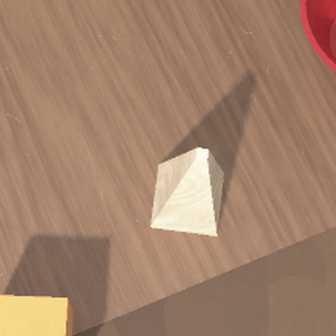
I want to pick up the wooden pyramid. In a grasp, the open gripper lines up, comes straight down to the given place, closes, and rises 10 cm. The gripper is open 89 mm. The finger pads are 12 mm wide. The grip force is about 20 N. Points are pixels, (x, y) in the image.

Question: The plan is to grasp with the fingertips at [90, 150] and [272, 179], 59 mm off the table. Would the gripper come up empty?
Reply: No.
